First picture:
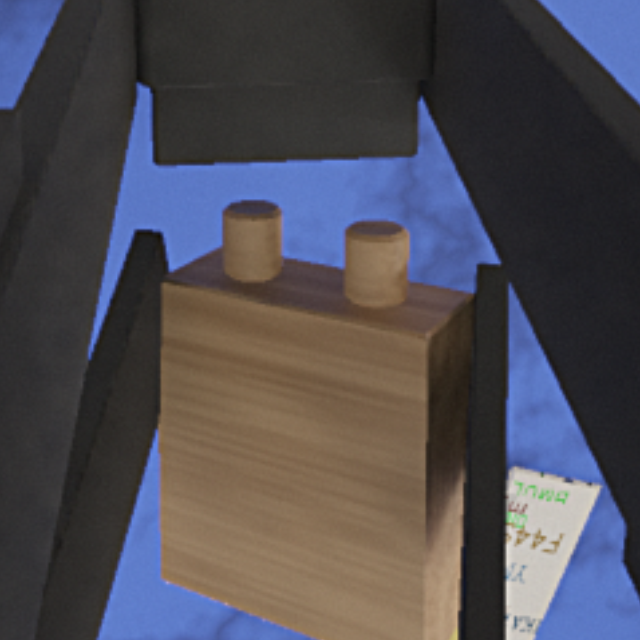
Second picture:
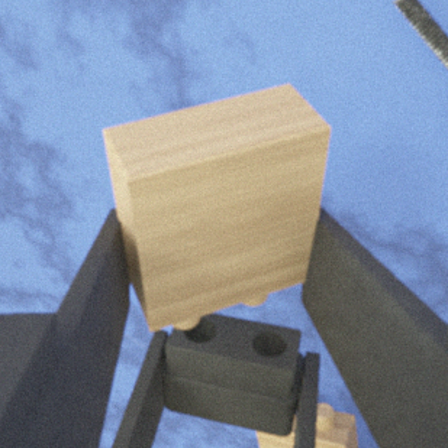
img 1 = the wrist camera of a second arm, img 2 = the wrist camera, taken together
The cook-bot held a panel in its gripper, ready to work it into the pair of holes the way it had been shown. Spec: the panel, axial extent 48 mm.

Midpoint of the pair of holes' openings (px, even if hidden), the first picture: [280, 143]
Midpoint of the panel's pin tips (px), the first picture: [312, 216]
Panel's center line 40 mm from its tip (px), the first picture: [312, 531]
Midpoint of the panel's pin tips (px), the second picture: [218, 306]
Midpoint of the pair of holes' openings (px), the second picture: [234, 337]
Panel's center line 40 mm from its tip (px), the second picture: [216, 166]
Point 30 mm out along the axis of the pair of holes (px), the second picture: [237, 238]
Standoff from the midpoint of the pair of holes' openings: 9.4 mm
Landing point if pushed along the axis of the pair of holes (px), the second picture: [218, 333]
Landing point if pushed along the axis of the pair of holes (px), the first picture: [313, 142]
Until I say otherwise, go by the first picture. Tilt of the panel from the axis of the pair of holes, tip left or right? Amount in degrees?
0 deg
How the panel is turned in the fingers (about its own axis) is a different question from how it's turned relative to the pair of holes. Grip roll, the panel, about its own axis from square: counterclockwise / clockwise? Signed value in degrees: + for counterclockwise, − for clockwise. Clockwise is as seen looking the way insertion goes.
19
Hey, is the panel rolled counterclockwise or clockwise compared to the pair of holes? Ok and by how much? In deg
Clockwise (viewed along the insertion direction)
Counterclockwise, 36 deg
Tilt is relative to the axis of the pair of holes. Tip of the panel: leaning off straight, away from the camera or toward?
Away
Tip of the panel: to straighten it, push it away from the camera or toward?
Toward
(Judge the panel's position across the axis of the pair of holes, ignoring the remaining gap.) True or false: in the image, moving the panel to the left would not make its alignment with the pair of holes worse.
True
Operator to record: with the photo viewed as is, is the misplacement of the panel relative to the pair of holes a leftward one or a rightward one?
Rightward
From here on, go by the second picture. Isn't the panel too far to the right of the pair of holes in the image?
No
